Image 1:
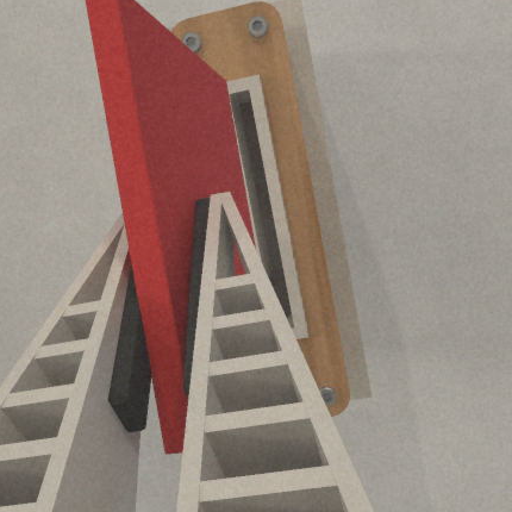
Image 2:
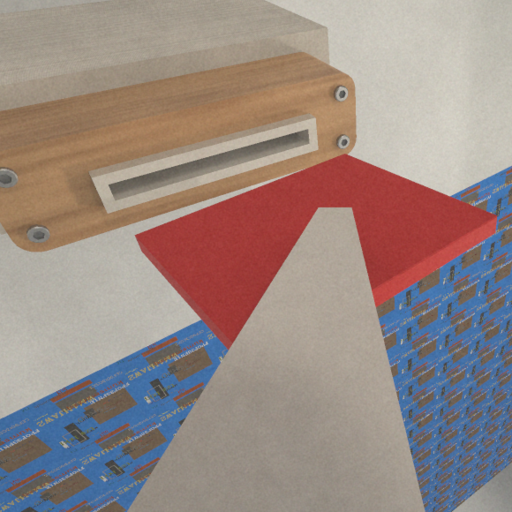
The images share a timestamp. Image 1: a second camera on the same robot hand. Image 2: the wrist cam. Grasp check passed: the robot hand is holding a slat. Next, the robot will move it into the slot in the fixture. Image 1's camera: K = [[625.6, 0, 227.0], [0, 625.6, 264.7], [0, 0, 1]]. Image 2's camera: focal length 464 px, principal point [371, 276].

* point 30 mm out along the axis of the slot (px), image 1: [248, 223]

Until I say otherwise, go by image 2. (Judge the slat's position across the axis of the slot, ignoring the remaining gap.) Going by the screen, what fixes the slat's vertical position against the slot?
Bring it lower

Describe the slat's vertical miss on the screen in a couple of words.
Too far up
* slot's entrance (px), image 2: [219, 161]

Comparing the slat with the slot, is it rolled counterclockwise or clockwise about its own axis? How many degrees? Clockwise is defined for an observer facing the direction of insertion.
0.0°
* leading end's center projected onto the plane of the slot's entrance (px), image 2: [216, 155]
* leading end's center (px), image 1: [241, 225]
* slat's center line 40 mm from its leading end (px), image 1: [165, 221]
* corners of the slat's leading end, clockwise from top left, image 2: [134, 234], [344, 153], [346, 167], [141, 251]
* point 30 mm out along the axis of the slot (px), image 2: [267, 214]

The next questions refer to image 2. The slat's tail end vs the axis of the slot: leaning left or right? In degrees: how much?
right, 6.4°

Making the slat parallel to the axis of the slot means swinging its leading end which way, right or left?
right
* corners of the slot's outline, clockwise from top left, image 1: [229, 94], [249, 89], [294, 327], [274, 331]

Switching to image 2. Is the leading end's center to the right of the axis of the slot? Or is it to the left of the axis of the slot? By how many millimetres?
left, 0.5 mm
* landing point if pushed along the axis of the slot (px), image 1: [253, 217]
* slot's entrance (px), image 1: [262, 213]
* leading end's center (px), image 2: [254, 196]

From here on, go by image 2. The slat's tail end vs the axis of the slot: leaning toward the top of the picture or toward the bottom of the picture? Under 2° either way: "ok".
up

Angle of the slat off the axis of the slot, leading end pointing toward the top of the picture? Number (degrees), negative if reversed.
-6.4
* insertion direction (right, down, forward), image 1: [0.13, -0.14, 0.98]
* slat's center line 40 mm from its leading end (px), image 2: [364, 266]

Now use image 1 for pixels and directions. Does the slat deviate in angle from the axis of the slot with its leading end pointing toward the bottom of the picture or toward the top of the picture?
down

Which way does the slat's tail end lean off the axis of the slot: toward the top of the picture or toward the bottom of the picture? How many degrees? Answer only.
up, 5.0°

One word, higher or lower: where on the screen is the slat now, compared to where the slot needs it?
lower

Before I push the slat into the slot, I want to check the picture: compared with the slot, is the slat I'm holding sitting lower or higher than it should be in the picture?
lower

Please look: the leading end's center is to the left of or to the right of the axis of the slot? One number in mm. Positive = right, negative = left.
-1.9

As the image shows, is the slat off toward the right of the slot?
No
